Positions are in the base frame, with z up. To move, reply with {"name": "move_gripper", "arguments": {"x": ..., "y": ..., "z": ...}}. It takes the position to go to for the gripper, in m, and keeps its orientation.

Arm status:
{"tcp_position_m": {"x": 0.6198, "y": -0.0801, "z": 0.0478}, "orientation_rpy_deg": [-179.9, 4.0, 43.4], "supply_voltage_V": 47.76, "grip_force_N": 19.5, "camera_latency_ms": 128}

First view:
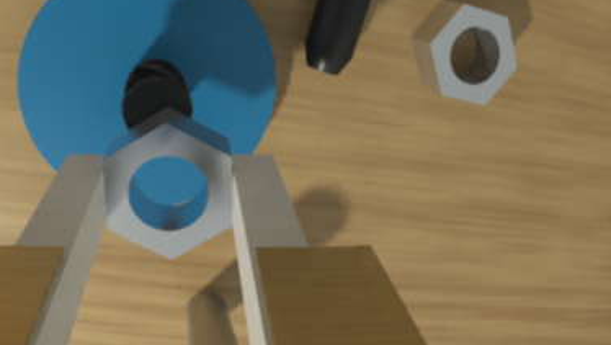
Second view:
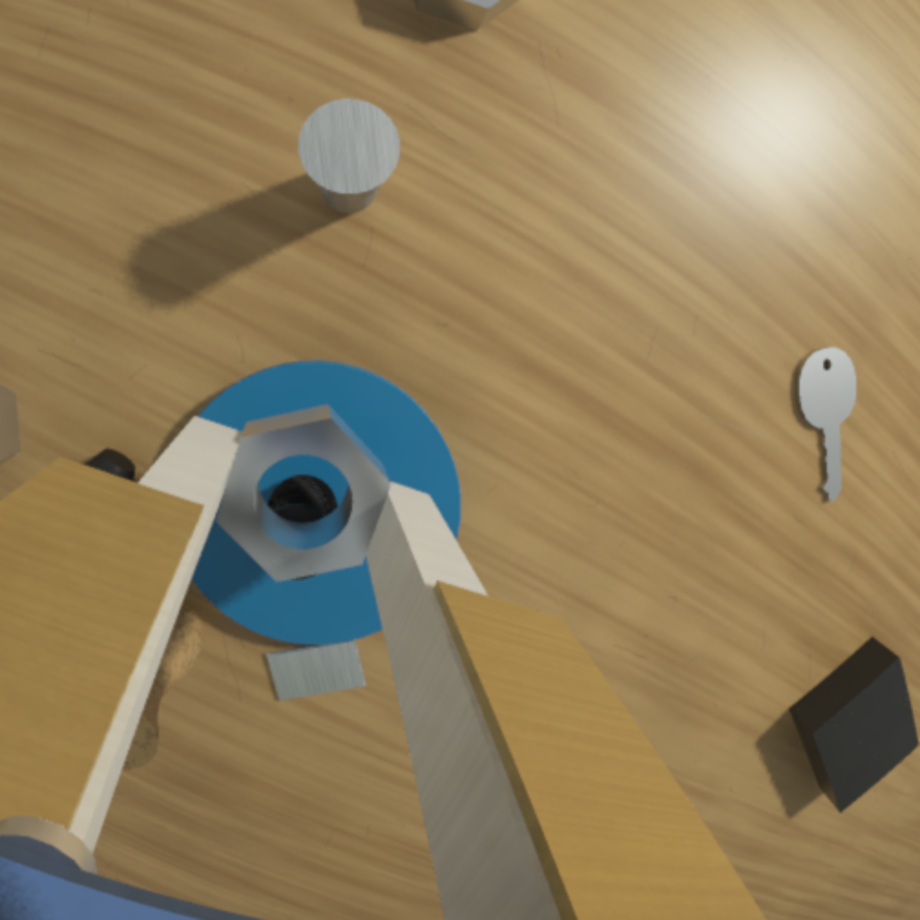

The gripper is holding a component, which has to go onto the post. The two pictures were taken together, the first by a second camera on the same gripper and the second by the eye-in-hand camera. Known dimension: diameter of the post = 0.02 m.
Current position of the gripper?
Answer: {"x": 0.6198, "y": -0.0801, "z": 0.0478}
